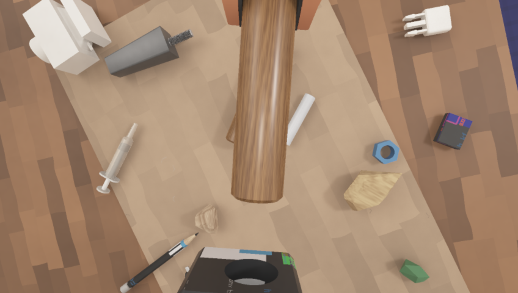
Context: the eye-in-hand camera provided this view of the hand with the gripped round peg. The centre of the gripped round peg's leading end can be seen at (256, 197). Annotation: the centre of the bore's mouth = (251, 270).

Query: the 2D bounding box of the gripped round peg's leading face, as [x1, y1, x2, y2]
[234, 192, 278, 203]

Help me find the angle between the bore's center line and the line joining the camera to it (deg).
64

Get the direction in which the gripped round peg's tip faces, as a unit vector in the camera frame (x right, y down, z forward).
[-0.07, 1.00, 0.05]

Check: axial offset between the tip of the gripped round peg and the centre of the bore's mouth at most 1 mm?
no

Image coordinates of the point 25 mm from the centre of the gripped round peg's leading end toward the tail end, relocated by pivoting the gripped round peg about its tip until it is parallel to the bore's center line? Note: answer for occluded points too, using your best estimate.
(260, 139)

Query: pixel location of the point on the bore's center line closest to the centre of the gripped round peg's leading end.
(256, 197)
